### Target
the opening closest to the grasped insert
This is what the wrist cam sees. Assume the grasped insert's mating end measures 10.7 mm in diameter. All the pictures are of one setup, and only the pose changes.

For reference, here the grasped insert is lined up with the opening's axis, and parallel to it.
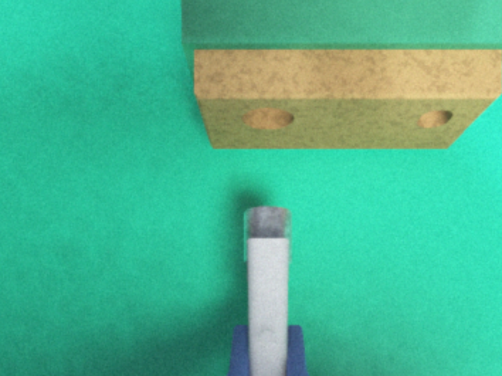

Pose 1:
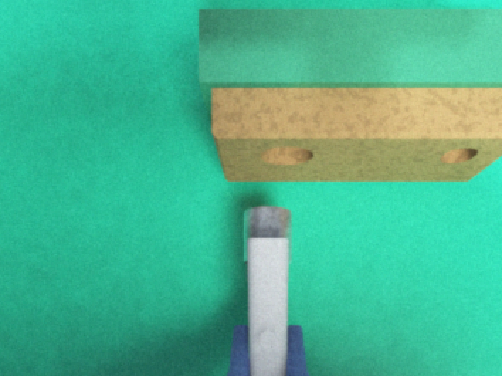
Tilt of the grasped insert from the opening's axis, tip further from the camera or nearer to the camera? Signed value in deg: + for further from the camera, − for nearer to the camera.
0
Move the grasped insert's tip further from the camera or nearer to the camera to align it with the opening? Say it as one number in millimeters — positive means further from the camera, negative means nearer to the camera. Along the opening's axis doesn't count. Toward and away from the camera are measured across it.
-3.8

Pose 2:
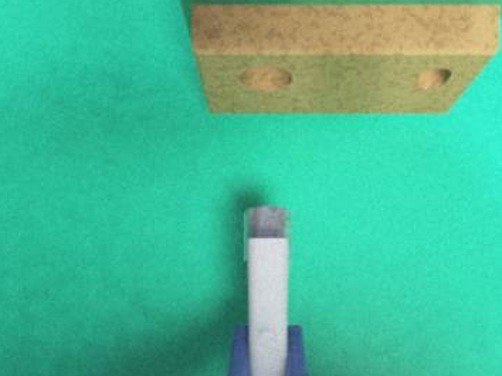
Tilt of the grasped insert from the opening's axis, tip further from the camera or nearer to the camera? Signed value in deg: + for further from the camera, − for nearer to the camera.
0
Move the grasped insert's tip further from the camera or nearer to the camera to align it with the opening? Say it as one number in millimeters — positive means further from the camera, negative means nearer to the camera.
0.1

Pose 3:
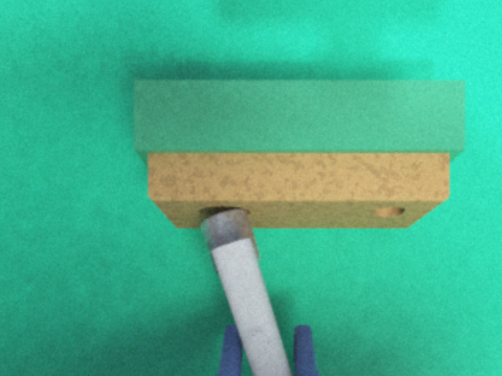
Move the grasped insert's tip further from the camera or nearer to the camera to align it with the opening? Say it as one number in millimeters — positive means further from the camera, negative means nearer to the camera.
2.0

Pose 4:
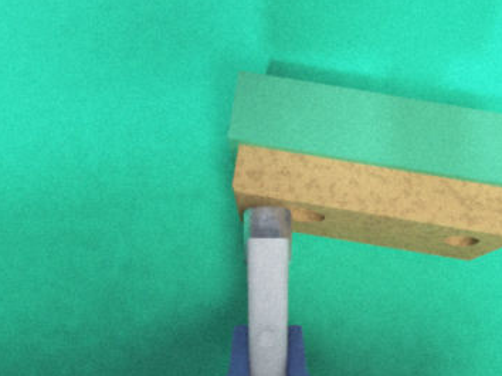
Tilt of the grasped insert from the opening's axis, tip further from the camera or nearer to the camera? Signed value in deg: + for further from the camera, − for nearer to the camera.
-1
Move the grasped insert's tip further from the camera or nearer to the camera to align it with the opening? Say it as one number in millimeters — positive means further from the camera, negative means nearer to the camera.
1.8

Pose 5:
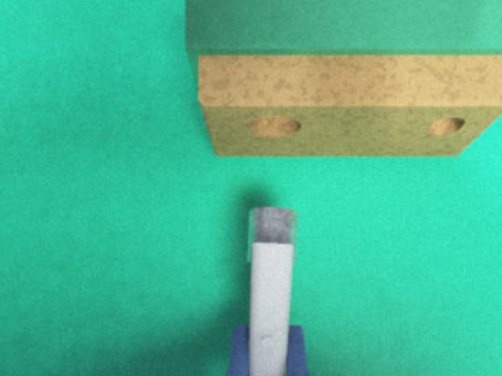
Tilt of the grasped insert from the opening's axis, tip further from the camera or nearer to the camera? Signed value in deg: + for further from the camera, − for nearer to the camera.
-5
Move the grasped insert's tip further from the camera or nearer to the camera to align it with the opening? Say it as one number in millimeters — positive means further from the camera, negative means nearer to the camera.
-1.4
